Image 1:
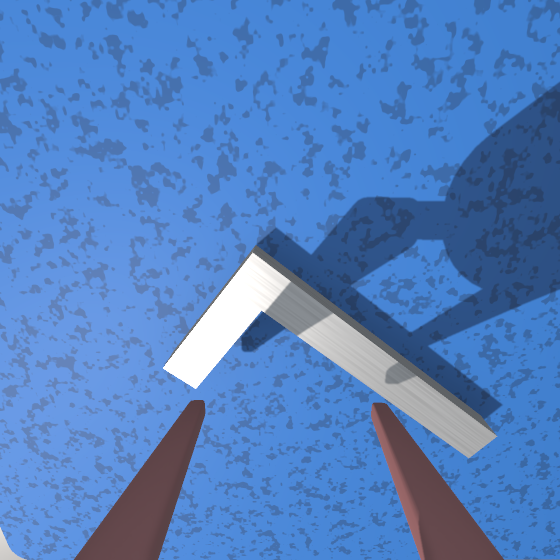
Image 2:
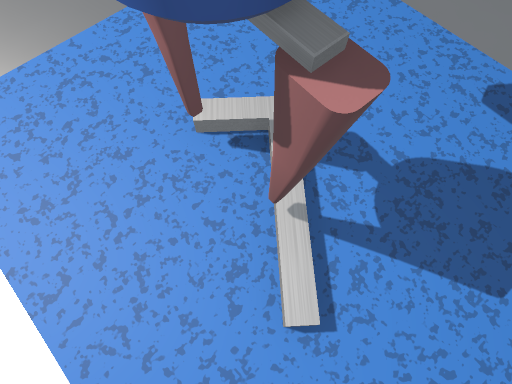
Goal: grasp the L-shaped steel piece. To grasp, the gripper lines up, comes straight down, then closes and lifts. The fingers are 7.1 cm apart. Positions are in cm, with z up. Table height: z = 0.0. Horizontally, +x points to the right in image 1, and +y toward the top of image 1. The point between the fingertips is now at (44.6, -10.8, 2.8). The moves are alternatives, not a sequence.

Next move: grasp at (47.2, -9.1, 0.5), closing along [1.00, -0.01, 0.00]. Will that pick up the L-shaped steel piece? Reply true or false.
false

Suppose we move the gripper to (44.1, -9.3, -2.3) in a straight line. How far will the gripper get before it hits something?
About 1.5 cm

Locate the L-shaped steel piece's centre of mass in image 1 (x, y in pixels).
(330, 351)

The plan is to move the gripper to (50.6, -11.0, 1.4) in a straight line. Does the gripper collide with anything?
No

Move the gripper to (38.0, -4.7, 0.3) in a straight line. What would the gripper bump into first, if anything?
The L-shaped steel piece

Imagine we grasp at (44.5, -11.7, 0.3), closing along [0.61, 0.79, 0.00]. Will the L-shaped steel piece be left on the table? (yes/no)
yes

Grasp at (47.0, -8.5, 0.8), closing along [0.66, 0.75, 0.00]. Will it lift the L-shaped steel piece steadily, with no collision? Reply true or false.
true

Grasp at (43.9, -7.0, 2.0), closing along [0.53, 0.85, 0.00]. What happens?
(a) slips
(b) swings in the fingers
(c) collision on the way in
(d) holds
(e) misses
e

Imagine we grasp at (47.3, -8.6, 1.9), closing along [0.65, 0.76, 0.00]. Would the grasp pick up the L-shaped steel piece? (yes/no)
no
